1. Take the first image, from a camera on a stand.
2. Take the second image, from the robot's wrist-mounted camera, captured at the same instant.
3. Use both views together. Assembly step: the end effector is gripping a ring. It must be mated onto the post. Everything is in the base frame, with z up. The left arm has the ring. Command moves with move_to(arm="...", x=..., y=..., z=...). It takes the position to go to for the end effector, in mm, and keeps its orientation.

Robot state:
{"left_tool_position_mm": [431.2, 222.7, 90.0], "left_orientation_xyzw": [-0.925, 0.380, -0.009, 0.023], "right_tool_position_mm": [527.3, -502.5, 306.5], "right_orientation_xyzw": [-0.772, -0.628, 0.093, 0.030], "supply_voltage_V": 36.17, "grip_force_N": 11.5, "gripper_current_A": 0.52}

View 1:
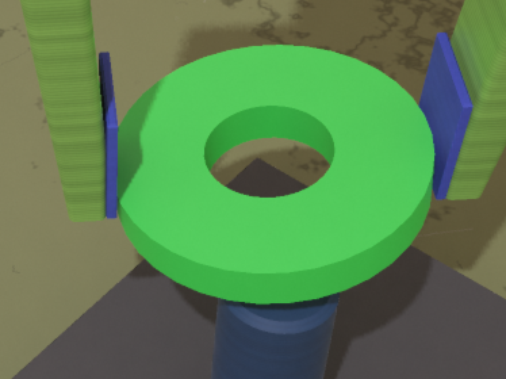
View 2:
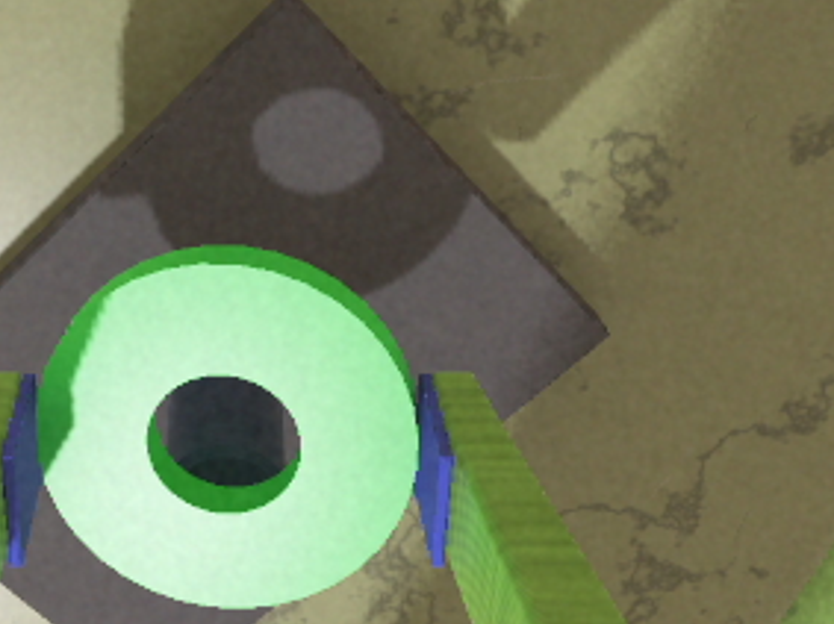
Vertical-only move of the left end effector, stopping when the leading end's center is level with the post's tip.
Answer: move_to(arm="left", x=431.2, y=222.7, z=84.4)
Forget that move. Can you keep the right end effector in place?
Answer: move_to(arm="right", x=527.3, y=-502.5, z=306.5)
